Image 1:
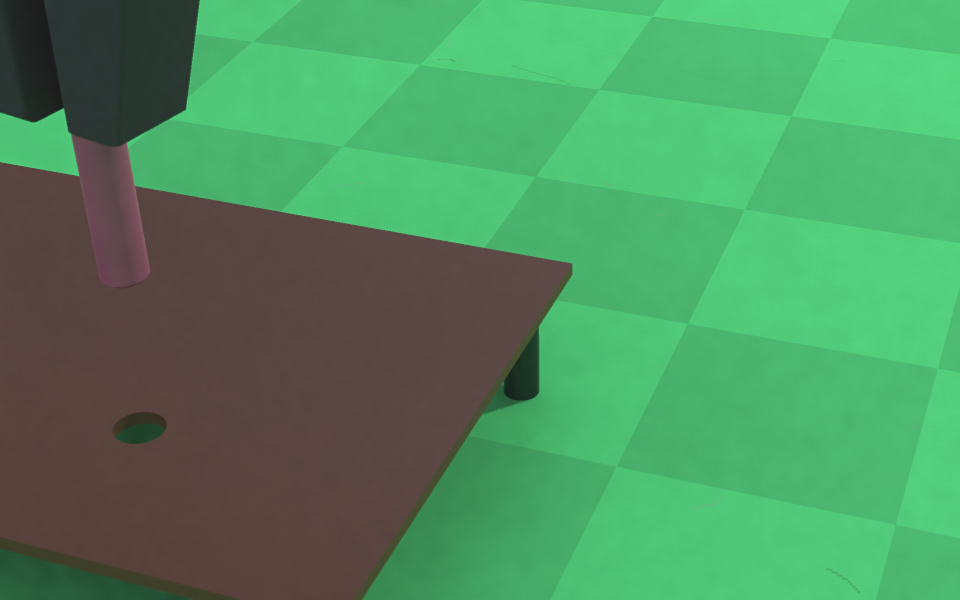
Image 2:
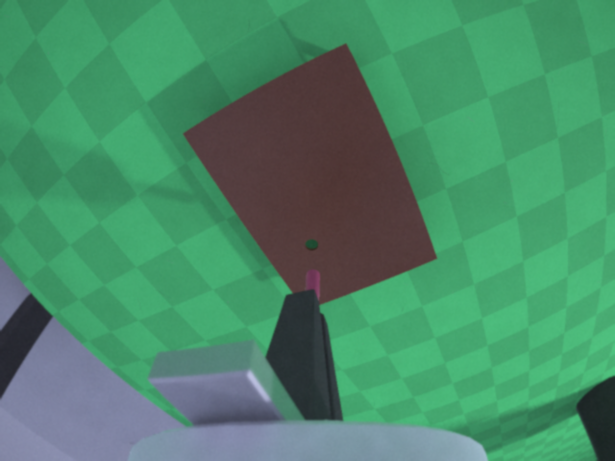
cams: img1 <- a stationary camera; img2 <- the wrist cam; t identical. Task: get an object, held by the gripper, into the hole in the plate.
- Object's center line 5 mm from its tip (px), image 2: [312, 281]
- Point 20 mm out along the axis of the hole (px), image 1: [116, 282]
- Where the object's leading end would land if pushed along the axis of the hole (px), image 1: [148, 427]
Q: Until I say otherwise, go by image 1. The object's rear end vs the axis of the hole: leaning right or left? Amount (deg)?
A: Left, 1.6°
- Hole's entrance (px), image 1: [139, 427]
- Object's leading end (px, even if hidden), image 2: [313, 273]
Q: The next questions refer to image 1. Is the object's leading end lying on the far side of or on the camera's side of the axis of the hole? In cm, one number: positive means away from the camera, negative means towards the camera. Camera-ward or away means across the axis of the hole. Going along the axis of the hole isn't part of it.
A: -0.03
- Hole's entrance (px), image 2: [311, 244]
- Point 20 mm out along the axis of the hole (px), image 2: [311, 271]
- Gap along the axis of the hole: 2.06 cm
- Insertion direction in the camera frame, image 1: [0.02, 0.85, 0.53]
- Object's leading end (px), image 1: [125, 278]
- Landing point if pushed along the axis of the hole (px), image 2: [313, 246]
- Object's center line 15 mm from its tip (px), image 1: [103, 158]
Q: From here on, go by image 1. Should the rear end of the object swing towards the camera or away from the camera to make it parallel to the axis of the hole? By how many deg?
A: Away, 0.4°
